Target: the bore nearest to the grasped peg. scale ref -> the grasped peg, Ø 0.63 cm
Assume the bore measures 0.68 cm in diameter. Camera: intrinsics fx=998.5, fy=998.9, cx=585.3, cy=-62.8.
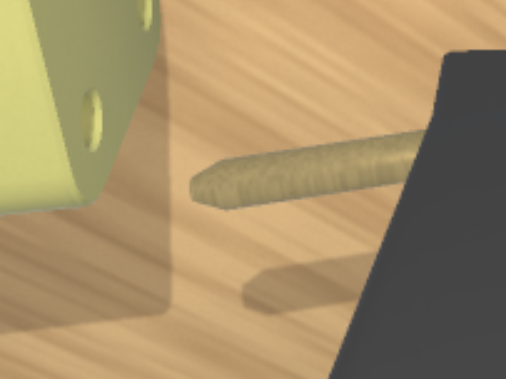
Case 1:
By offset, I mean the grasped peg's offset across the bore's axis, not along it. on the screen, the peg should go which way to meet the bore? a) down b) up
b
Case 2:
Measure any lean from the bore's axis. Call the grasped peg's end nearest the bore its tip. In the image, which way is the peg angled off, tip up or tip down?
Tip down
